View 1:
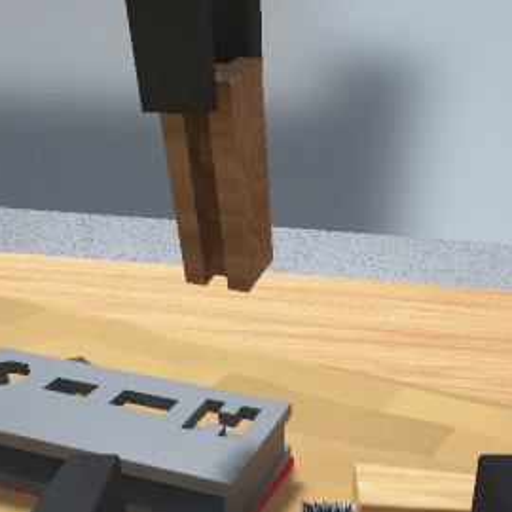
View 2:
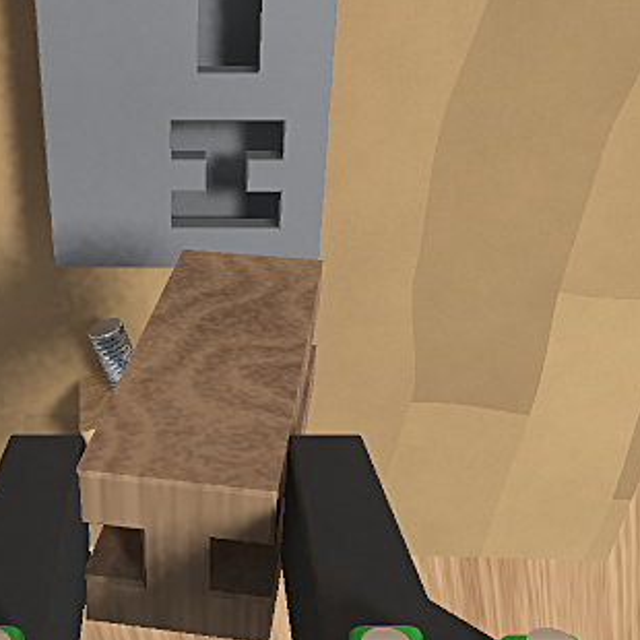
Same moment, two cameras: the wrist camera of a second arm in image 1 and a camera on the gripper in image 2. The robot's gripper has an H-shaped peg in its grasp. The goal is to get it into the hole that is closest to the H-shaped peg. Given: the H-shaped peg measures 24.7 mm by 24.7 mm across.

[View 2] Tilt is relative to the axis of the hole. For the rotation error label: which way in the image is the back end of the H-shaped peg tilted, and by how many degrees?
Left, 11°
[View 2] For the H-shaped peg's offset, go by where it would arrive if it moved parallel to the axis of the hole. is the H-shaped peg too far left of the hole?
no
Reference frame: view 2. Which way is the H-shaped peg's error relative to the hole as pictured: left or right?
Right
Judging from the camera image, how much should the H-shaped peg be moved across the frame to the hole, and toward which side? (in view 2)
1.9 mm toward the left
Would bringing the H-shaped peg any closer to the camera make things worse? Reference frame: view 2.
No
